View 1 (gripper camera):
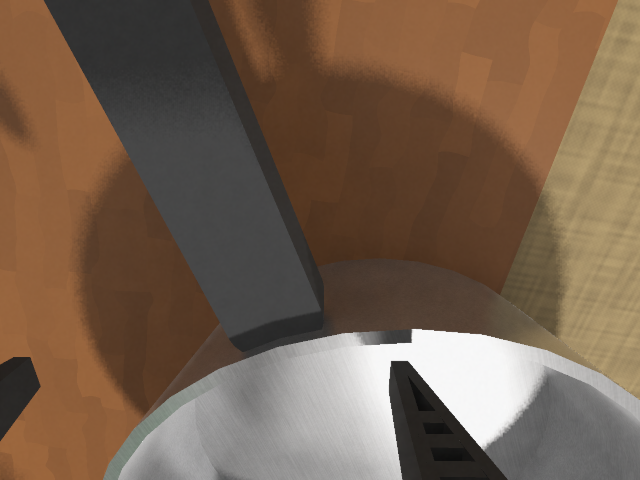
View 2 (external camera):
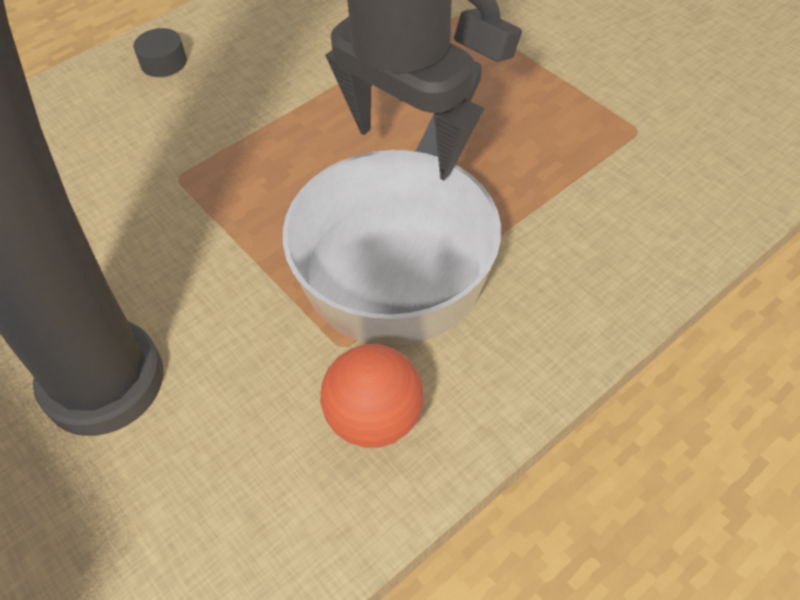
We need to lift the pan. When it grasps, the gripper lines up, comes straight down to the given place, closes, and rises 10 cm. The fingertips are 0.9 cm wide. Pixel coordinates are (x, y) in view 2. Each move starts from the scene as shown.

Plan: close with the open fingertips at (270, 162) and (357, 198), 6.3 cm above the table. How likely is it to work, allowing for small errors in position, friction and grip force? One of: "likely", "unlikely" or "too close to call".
unlikely

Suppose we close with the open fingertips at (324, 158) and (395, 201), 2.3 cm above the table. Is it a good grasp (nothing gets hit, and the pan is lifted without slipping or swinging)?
No
